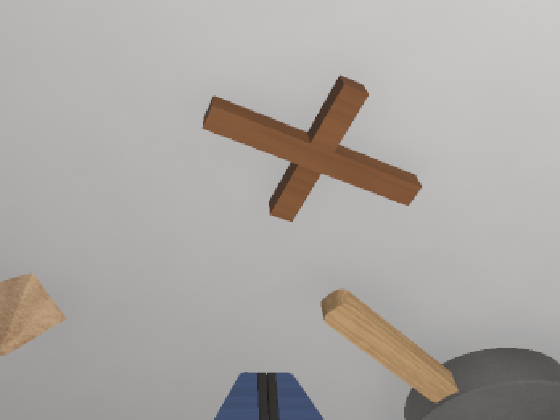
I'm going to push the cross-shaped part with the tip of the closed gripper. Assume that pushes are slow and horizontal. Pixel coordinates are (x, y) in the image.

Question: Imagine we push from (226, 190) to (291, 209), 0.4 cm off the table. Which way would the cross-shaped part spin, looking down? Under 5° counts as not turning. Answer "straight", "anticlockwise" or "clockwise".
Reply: anticlockwise
